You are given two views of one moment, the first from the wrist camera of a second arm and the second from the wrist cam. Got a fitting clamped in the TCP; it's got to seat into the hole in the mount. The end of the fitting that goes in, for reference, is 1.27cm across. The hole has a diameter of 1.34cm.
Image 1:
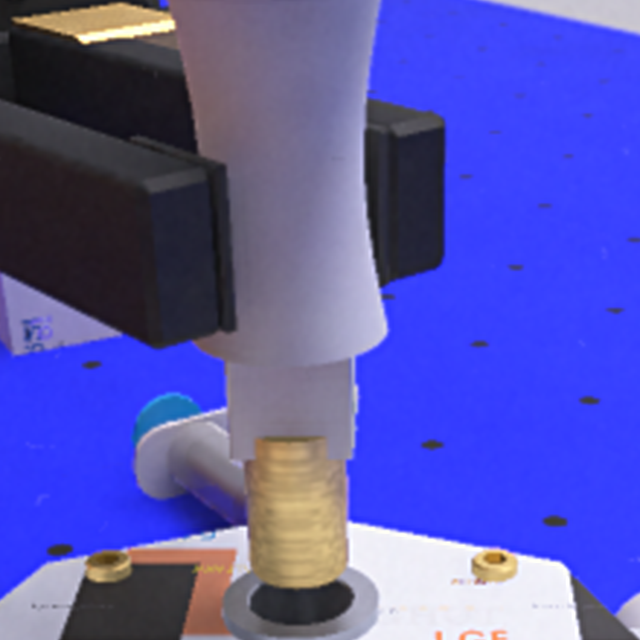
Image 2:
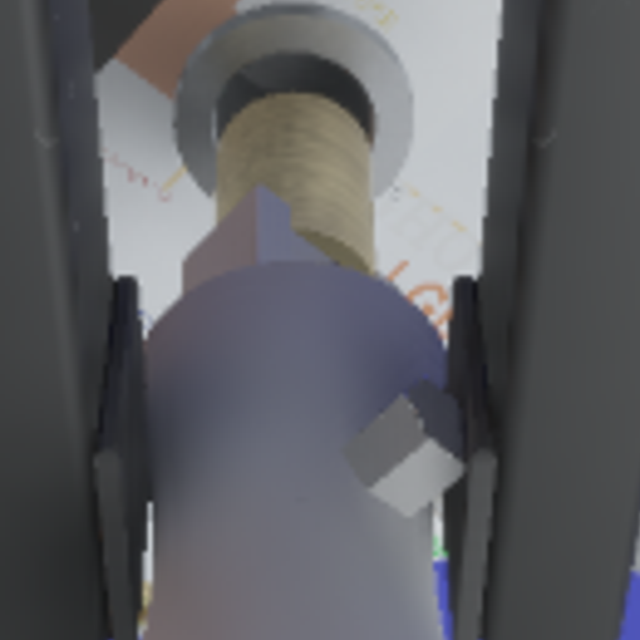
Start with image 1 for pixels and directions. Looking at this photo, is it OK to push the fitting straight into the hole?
Yes. It's lined up and straight, so slide it straight in.
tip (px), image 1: (299, 564)
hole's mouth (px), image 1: (300, 597)
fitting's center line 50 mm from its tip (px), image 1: (281, 166)
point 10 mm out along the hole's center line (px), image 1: (297, 529)
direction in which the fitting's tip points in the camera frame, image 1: [0.03, 0.84, 0.54]
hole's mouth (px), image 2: (293, 126)
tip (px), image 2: (293, 157)
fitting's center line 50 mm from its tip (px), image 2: (293, 581)
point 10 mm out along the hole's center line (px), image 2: (293, 191)
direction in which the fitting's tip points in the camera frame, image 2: [0.00, -0.71, 0.71]
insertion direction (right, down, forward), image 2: [0.00, -0.71, 0.71]
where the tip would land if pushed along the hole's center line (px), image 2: (293, 126)
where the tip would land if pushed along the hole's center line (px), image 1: (300, 597)
